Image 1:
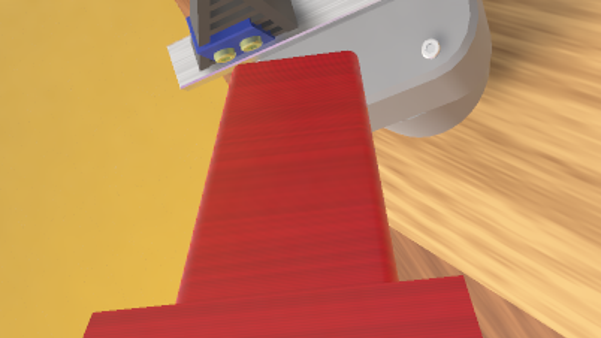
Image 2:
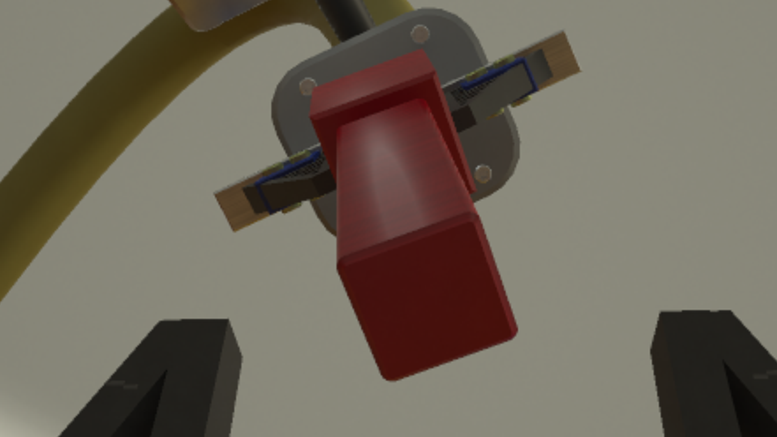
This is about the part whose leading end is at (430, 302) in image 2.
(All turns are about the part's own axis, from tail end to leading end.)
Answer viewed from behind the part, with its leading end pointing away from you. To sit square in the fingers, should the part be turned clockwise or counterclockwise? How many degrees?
Clockwise, 5 degrees

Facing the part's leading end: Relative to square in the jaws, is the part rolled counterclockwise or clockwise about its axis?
Clockwise
